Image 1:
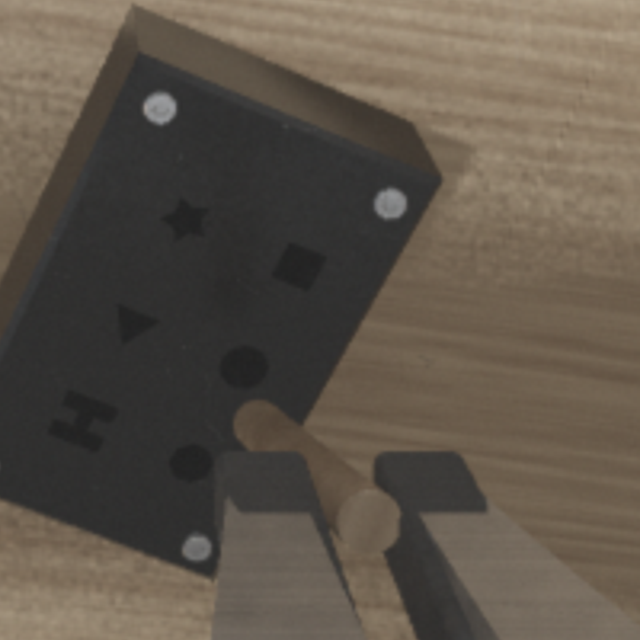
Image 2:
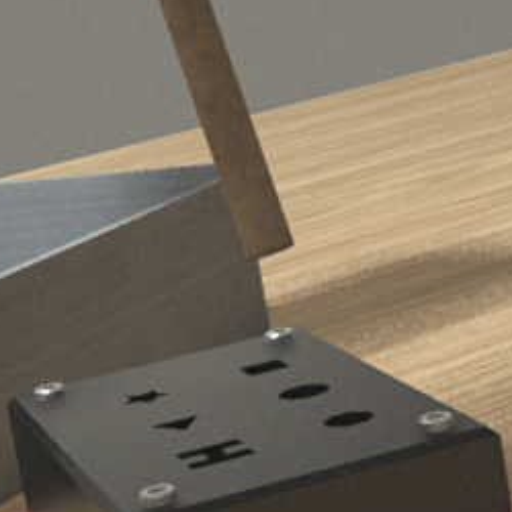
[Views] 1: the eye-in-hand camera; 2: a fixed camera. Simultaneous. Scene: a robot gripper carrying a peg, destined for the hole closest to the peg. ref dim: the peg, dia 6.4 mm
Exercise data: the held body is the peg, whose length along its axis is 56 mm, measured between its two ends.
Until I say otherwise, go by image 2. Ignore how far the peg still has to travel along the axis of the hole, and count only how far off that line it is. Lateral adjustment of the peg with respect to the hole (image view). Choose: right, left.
Right
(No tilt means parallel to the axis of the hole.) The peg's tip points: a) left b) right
b
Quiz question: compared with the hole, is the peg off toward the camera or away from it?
Away from it
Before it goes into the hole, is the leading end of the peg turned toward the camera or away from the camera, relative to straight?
toward
